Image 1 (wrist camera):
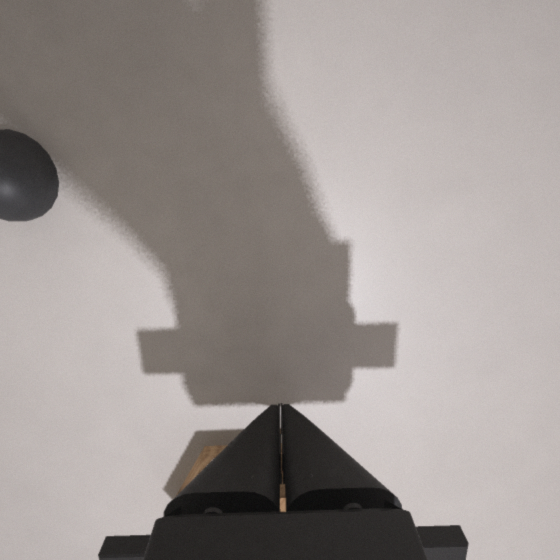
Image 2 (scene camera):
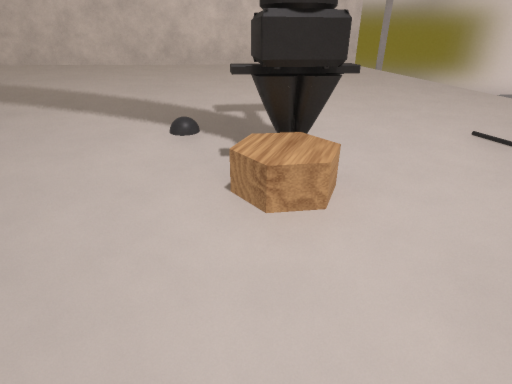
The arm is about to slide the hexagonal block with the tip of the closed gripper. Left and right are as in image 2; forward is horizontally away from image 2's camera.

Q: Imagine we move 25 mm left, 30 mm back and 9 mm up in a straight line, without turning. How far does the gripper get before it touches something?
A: About 21 mm
